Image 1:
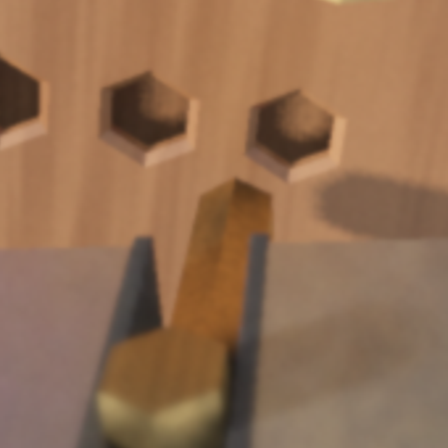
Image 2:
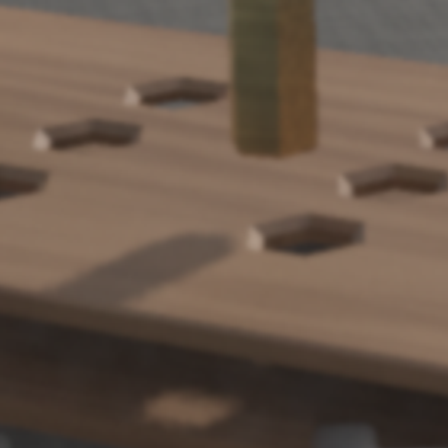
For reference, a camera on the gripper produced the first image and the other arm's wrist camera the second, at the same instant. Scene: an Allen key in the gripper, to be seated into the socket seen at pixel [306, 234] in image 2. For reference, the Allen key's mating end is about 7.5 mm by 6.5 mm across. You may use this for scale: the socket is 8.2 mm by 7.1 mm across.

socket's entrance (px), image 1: x=294, y=136
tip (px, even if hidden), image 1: x=237, y=209
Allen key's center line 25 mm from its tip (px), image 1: x=204, y=403
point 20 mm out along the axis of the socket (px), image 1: x=288, y=264
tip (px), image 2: x=274, y=147
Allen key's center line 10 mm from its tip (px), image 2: x=271, y=25
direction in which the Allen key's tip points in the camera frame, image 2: [0.00, 0.96, 0.27]
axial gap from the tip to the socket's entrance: 5 mm
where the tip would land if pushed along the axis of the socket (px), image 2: x=277, y=207
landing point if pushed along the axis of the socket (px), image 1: x=241, y=180
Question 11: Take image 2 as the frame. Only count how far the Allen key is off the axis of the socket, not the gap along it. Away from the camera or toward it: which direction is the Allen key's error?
Away from the camera.
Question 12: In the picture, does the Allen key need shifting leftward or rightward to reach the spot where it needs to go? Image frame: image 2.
It needs shifting rightward.
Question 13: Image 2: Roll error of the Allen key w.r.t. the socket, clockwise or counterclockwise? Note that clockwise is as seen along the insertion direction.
counterclockwise
